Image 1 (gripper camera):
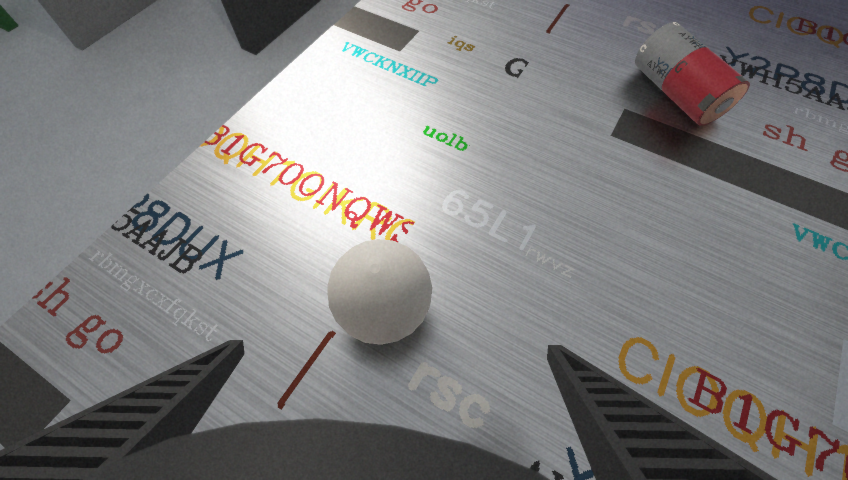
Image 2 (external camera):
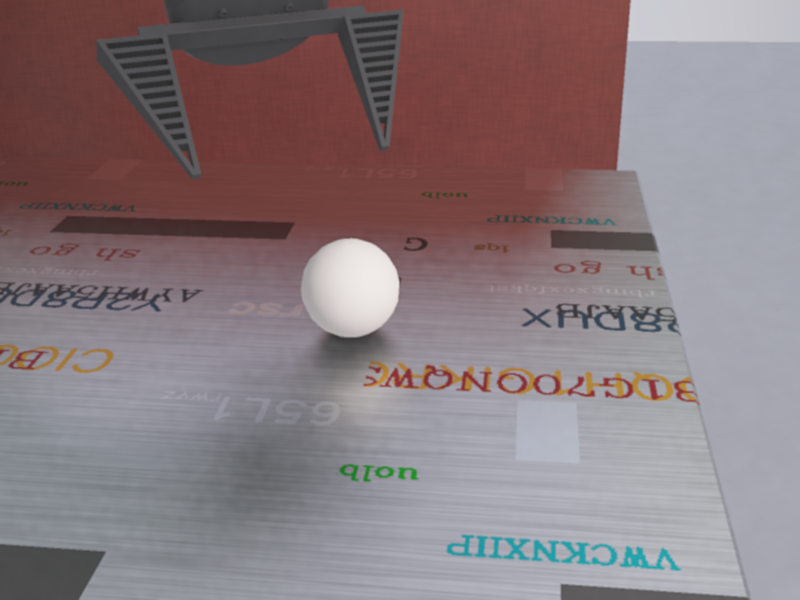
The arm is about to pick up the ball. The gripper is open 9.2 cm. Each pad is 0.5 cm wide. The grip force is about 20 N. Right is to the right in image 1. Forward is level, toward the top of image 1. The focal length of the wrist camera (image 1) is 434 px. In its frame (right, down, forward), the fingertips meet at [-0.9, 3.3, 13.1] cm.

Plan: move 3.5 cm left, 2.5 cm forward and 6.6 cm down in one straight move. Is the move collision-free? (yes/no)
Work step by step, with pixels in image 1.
Path of the gripper's tip: [394, 349] to [330, 334]
Height above the table: 7.6 cm to 1.1 cm
Nothing is in the way.
Answer: yes
